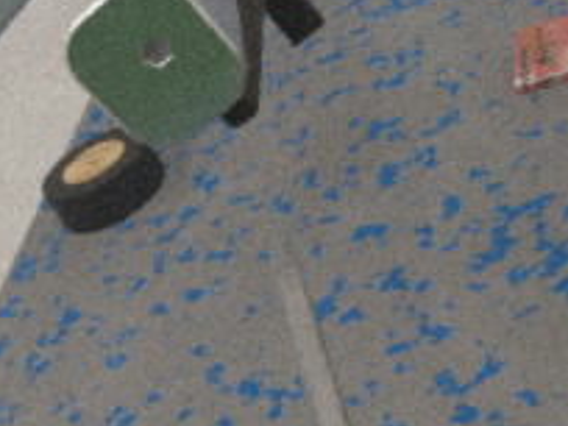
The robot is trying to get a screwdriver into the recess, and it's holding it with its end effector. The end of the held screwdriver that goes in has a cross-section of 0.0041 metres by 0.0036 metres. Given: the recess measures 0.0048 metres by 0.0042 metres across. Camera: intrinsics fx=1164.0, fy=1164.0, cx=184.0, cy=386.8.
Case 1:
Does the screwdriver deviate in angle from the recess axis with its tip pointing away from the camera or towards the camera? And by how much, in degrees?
2 deg away
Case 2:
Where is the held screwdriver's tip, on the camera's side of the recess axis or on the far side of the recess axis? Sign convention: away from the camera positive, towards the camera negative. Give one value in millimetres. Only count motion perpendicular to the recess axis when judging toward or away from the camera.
25.0
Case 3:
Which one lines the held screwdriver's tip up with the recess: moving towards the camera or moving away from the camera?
towards
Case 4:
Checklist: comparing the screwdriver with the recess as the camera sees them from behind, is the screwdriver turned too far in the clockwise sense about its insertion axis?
Yes
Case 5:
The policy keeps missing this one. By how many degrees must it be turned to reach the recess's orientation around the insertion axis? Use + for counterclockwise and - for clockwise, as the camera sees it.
15°
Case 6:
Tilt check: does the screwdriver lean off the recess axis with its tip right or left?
left
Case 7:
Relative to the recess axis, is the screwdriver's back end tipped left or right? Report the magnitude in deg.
4 deg right
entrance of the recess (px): [156, 51]
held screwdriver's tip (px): [280, 245]
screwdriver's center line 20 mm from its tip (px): [301, 316]
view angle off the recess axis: 24 deg
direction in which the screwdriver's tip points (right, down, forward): [-0.09, -0.60, 0.79]
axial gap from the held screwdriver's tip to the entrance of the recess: 20.1 mm
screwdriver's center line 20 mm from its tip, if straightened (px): [292, 321]
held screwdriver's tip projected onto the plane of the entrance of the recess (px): [270, 181]
